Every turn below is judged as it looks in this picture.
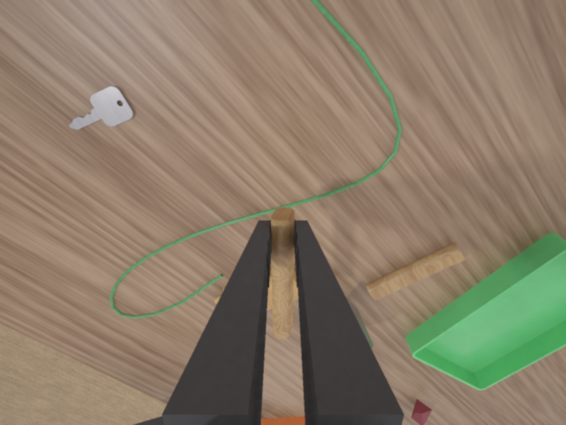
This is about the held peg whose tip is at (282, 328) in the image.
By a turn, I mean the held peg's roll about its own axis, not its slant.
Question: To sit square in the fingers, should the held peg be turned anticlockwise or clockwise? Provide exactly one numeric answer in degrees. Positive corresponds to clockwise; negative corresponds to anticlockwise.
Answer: -15.1
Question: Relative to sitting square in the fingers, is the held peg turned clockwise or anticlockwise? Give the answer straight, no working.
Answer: clockwise
